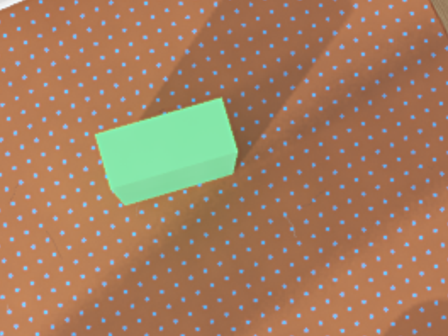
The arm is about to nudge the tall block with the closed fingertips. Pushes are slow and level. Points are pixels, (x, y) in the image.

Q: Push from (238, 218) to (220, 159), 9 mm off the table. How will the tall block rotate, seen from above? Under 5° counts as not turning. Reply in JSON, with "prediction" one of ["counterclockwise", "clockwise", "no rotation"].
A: {"prediction": "counterclockwise"}
